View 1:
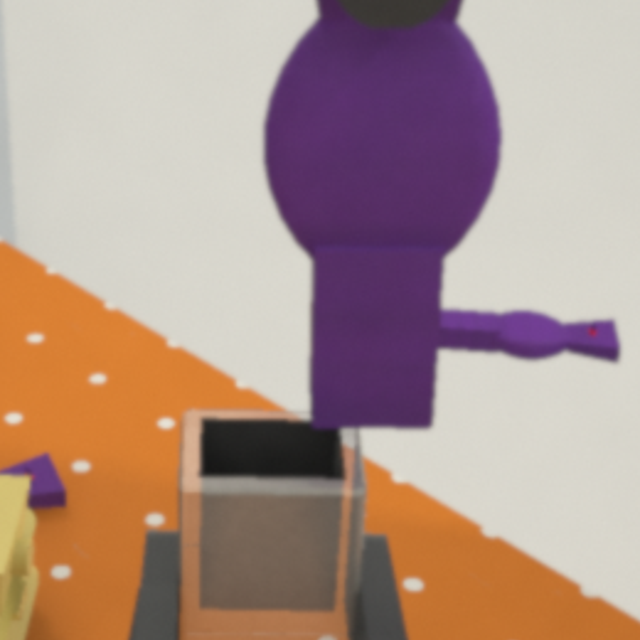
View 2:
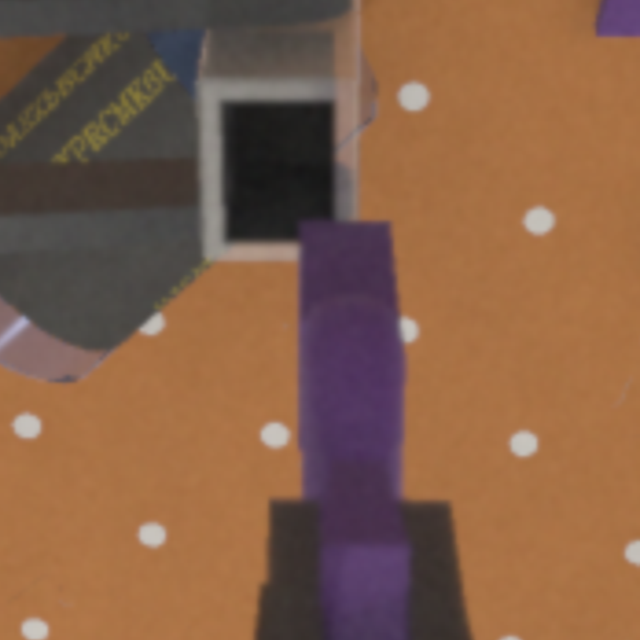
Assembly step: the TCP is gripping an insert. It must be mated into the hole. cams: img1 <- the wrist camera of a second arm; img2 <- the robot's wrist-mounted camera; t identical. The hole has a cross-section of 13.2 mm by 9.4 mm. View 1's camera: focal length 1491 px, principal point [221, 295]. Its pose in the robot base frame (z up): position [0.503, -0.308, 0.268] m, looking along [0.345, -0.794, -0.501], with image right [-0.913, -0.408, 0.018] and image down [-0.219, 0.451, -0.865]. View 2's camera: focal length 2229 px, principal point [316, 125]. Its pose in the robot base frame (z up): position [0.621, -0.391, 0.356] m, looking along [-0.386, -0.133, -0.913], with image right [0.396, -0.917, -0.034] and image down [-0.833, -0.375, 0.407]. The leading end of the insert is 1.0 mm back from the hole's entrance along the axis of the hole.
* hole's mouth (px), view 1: [271, 447]
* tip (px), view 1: [369, 408]
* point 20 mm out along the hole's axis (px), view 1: [278, 260]
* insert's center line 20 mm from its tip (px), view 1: [377, 221]
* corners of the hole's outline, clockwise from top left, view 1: [202, 418], [337, 421], [344, 478], [200, 475]
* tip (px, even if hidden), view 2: [343, 279]
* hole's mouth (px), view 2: [278, 172]
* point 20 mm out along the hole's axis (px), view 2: [270, 283]
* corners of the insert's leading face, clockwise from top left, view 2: [301, 220], [388, 221], [385, 336], [300, 335]
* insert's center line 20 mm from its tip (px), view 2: [349, 394]
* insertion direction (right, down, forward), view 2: [0.02, -0.41, 0.91]
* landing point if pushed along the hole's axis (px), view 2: [343, 273]
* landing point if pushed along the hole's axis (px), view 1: [368, 416]

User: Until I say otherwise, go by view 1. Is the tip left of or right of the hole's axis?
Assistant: right

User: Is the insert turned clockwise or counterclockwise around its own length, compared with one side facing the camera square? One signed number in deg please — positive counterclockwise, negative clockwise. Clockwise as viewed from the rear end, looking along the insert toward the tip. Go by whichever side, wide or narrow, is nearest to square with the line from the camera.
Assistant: 5

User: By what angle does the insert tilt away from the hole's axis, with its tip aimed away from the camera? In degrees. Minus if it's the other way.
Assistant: -1

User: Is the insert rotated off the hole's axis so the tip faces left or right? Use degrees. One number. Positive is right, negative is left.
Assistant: 2

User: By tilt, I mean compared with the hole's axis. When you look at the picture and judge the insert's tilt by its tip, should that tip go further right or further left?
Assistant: The tip should go further left.

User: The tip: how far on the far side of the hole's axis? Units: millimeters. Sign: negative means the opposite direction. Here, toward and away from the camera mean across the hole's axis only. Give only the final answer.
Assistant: 6.3

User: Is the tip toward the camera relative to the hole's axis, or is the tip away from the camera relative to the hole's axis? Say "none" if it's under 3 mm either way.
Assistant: away

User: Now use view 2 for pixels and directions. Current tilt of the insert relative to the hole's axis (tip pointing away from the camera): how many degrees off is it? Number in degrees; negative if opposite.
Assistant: 1

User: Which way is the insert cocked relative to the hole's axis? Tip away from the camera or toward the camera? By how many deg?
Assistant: away, 1°
